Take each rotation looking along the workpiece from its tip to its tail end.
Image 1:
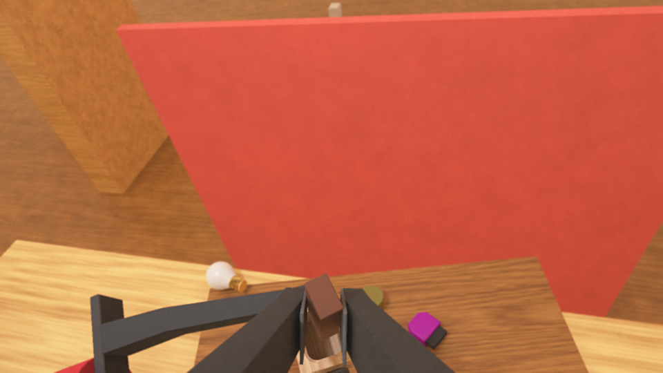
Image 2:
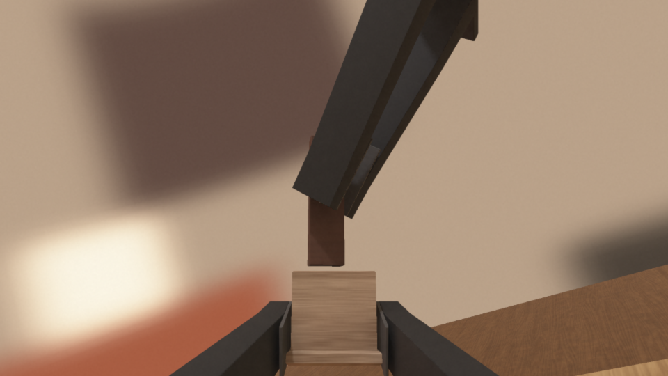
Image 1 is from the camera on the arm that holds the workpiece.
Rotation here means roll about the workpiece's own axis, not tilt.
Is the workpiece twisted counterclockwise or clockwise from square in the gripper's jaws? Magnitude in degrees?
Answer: 27 degrees clockwise
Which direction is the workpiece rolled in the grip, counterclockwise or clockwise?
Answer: clockwise
